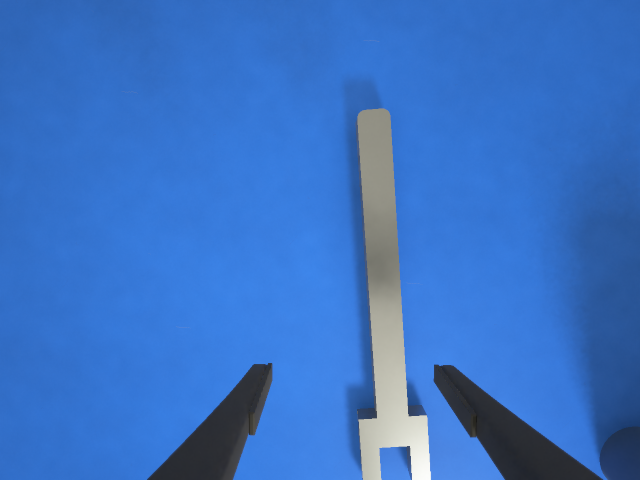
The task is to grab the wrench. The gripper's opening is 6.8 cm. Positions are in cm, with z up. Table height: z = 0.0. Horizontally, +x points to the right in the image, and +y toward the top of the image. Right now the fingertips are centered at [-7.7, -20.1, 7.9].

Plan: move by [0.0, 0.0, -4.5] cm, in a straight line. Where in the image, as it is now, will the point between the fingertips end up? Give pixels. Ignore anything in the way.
[346, 334]

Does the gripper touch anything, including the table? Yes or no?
No

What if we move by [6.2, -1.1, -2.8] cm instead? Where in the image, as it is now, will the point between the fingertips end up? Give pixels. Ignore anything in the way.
[470, 367]

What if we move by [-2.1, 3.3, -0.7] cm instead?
[304, 290]

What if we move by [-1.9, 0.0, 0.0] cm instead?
[307, 371]

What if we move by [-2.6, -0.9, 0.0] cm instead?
[292, 393]
